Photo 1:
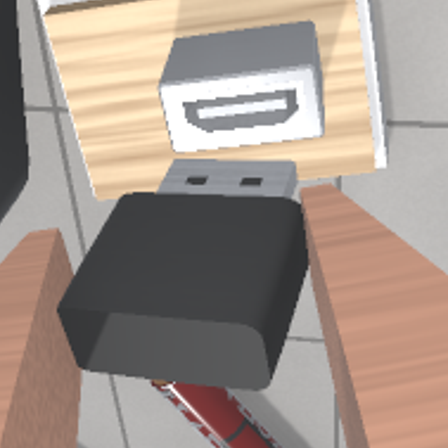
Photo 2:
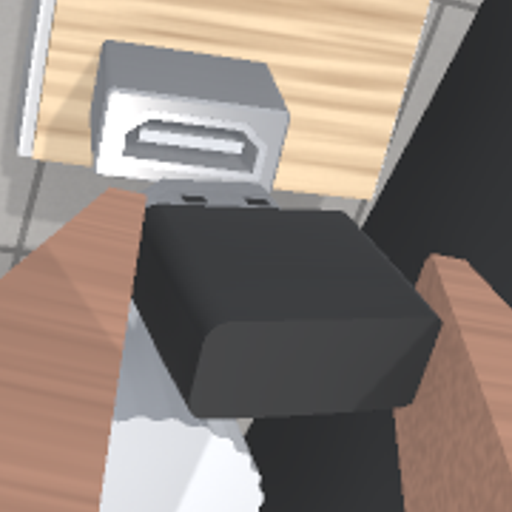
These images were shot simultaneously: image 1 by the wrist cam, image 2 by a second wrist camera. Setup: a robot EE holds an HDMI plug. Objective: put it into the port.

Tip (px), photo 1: [237, 174]
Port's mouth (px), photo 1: [241, 111]
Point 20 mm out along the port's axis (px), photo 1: [227, 203]
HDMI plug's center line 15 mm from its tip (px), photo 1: [198, 263]
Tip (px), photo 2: [205, 201]
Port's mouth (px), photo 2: [192, 144]
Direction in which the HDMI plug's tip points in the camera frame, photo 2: [-0.36, -0.38, 0.85]
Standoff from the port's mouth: 13 mm
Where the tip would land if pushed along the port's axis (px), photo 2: [190, 138]
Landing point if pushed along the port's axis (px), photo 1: [245, 116]
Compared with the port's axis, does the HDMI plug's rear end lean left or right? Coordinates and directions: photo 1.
Left
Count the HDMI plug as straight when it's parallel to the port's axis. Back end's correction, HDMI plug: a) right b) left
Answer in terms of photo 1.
a
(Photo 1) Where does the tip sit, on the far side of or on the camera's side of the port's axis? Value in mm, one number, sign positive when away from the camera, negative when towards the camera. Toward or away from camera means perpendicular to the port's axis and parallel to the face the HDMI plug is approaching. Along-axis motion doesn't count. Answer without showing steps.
1
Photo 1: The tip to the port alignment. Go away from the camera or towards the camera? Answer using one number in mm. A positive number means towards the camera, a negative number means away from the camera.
1
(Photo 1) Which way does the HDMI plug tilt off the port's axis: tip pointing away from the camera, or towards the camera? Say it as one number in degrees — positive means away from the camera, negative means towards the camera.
-6
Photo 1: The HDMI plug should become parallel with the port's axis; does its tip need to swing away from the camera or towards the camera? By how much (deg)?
6° away
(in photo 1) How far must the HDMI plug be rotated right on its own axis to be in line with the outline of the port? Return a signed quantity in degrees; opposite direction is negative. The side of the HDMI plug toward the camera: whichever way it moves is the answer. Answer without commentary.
-1
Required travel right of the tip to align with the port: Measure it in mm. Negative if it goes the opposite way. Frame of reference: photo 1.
-1
